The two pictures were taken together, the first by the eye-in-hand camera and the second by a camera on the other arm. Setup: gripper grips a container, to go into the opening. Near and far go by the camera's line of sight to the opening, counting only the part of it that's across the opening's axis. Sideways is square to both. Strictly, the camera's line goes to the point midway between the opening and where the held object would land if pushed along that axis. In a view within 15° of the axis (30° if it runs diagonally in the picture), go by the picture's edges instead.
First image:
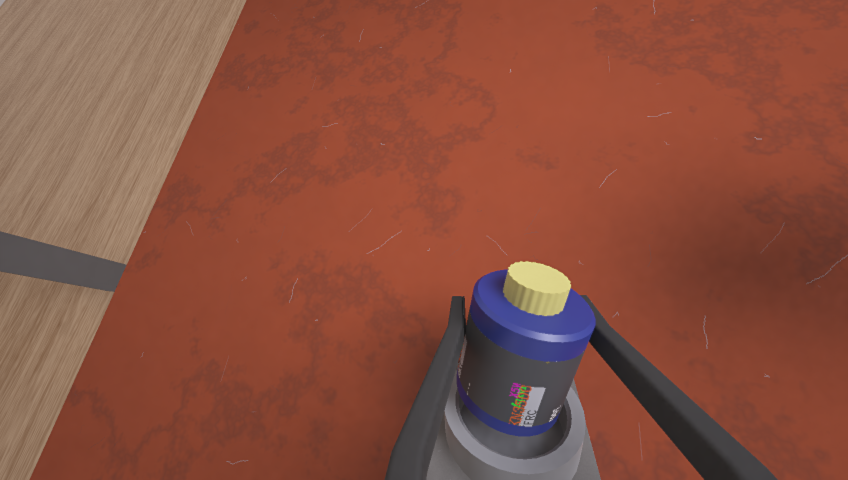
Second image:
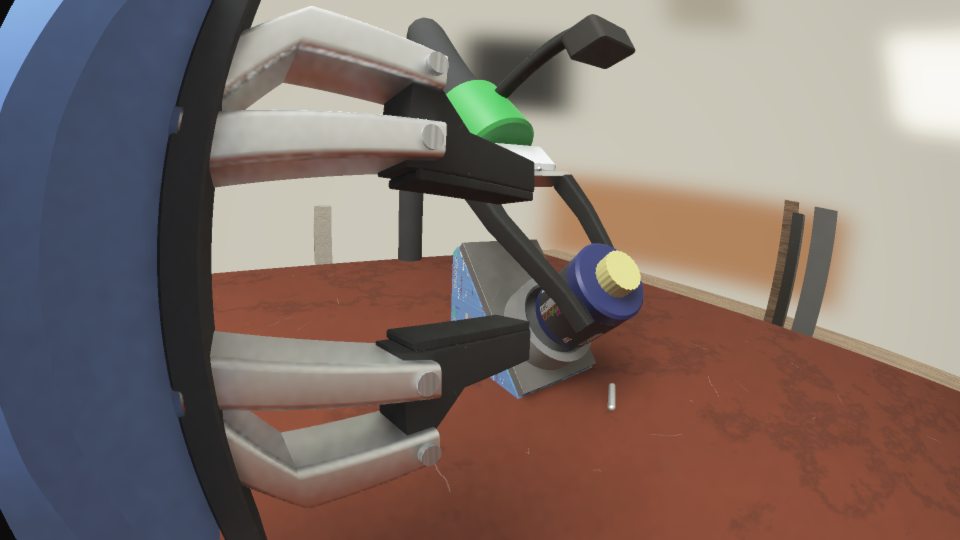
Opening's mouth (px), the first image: [510, 402]
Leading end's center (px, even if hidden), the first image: [505, 389]
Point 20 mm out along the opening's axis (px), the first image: [512, 376]
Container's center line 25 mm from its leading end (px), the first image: [515, 356]
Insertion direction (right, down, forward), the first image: [0.07, 0.91, 0.40]
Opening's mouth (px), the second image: [557, 317]
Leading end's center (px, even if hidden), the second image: [566, 314]
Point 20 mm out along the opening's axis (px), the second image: [572, 306]
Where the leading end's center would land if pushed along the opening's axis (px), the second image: [561, 318]
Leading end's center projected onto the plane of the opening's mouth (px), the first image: [505, 398]
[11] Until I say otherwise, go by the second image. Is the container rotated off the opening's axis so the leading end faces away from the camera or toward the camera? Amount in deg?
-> 10° away
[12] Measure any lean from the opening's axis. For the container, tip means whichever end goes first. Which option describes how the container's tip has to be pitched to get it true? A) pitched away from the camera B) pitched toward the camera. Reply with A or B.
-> B
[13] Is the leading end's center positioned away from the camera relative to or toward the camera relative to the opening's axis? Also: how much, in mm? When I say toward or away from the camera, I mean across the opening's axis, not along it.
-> 2.4 mm away
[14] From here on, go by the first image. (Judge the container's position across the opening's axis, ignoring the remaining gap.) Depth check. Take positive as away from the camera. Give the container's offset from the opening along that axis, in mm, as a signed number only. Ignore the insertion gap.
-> +1.8
